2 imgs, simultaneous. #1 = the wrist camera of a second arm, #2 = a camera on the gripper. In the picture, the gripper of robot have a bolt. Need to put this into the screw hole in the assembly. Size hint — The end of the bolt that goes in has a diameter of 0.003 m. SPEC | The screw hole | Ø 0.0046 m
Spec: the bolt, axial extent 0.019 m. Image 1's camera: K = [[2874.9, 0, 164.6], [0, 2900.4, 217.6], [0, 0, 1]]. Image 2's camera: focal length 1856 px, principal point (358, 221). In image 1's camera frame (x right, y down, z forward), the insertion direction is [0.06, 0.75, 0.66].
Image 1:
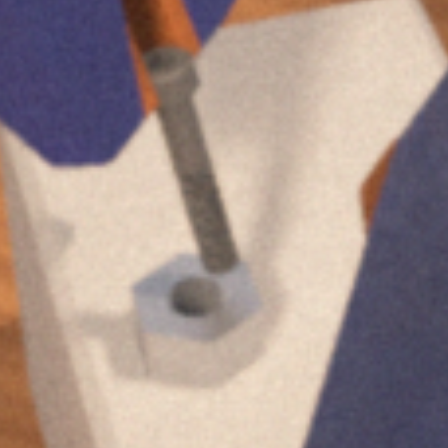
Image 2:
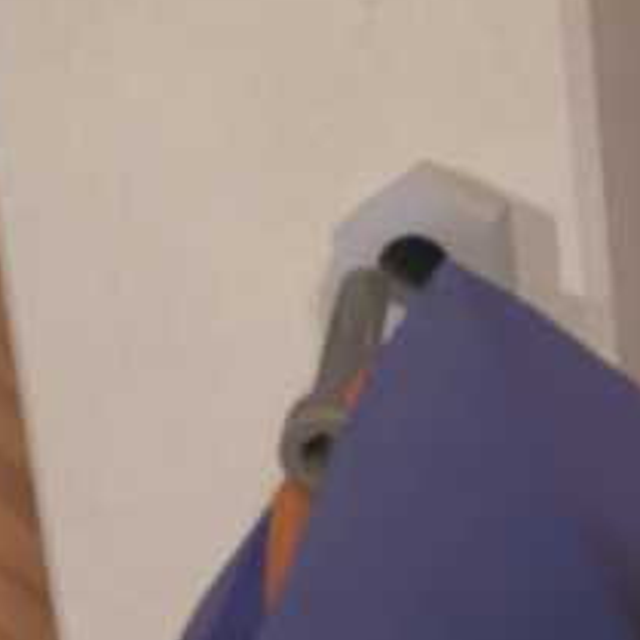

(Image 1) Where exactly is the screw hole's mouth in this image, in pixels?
(196, 296)
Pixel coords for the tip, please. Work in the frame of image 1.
(221, 264)
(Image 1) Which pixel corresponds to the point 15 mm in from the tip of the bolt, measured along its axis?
(174, 104)
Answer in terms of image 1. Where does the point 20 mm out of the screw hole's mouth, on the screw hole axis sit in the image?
(180, 95)
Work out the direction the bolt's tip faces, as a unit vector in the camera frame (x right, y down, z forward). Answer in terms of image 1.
[0.25, 0.79, 0.56]
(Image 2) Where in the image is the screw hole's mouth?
(414, 273)
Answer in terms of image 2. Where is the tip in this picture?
(365, 289)
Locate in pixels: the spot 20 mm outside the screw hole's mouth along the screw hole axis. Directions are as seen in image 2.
(311, 391)
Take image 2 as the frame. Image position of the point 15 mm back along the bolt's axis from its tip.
(335, 417)
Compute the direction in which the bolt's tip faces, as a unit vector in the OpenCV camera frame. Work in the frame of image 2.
[0.10, -0.38, 0.92]
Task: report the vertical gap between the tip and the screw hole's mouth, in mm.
2.7 mm
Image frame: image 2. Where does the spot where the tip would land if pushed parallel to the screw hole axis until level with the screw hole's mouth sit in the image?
(378, 276)
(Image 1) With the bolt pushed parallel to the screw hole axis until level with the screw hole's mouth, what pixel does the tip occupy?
(223, 290)
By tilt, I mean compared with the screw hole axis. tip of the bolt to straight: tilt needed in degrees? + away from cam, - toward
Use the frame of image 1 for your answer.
+7°
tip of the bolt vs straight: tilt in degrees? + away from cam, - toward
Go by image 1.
-7°
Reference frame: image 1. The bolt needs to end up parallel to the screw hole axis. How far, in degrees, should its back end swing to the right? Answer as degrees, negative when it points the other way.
10
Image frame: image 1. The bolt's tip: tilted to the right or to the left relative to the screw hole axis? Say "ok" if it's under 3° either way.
Right
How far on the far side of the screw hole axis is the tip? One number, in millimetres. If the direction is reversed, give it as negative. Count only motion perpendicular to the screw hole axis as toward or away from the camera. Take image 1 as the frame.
0.5
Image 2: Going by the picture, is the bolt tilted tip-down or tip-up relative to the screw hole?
tip-up
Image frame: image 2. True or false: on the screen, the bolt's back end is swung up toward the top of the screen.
False
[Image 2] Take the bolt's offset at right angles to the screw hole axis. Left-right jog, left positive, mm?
-2.2 mm
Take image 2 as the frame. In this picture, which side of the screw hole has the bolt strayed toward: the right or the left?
It has strayed toward the left.
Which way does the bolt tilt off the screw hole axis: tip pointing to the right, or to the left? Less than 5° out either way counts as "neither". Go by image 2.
Left
